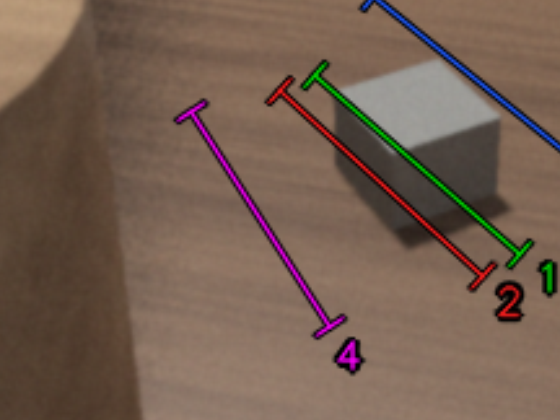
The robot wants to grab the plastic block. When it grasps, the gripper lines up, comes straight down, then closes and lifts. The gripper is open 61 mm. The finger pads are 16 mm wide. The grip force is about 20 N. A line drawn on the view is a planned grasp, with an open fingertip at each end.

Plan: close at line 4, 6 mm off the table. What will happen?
The fingers miss it, and close on air.
